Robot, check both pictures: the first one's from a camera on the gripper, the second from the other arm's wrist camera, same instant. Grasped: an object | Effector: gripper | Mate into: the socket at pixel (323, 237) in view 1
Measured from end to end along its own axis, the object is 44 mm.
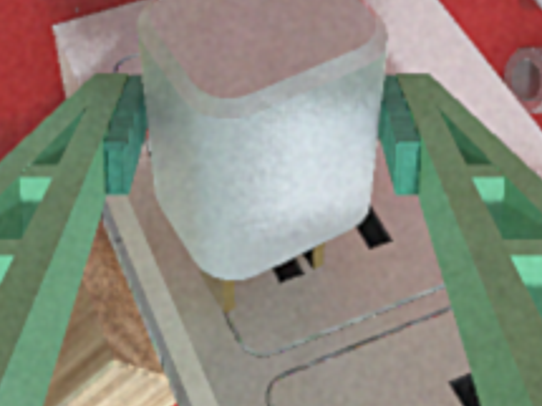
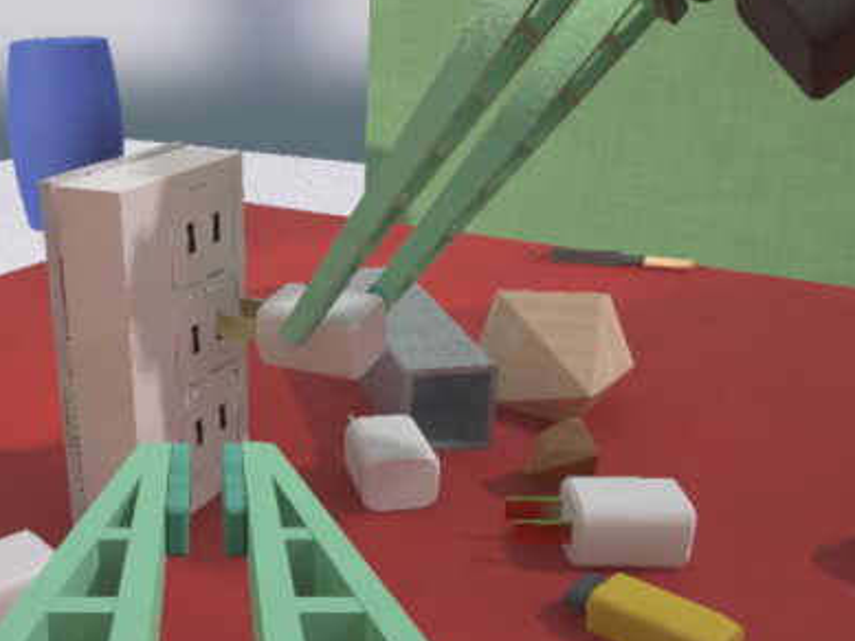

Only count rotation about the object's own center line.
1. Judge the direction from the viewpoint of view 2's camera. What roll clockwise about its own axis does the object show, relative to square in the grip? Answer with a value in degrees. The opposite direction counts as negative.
-30
